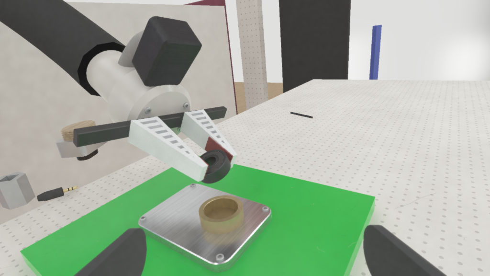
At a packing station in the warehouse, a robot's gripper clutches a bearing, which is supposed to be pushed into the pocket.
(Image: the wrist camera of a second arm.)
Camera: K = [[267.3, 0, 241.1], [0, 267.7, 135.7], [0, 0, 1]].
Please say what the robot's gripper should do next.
Swing the bearing's top 17° right and 15° away from the camera, pivoting on its leading end. Shift the bearing 5.8 mm towards the camera. Then guide it straight in.
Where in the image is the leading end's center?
[214, 170]
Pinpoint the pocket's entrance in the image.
[220, 207]
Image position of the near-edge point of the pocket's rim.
[222, 218]
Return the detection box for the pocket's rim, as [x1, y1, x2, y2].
[203, 197, 237, 218]
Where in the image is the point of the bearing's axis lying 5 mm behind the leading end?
[211, 165]
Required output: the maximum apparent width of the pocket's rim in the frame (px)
35 px
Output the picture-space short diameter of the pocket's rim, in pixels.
20 px
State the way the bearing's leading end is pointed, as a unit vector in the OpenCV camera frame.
[0.34, 0.74, 0.58]
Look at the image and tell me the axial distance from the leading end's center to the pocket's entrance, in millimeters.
26.8 mm
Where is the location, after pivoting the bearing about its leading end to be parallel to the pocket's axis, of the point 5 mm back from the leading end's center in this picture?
[213, 163]
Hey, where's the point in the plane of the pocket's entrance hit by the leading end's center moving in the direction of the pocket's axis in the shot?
[219, 203]
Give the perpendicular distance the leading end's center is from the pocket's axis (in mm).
5.8 mm
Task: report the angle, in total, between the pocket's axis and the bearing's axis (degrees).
22°
